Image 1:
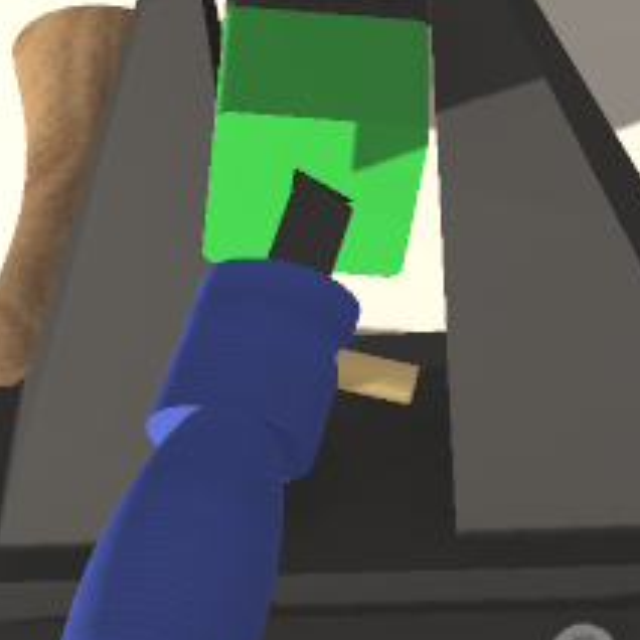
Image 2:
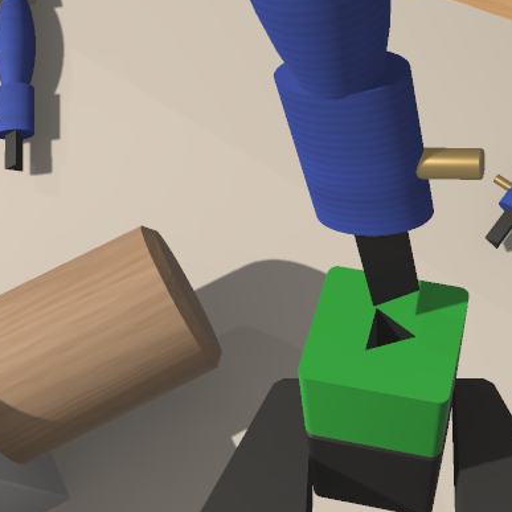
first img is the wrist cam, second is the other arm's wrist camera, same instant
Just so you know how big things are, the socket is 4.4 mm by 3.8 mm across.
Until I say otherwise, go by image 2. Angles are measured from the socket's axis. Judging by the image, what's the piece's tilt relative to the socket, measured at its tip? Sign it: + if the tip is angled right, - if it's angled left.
10.4°
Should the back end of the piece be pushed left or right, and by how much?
Right, 10.4°
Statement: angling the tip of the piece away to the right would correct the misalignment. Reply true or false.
false
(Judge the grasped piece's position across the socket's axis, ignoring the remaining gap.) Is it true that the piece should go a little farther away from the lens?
No
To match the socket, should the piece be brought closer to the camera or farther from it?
Closer
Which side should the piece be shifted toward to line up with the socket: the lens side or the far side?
the lens side
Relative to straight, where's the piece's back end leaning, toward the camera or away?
It's leaning away from the camera.
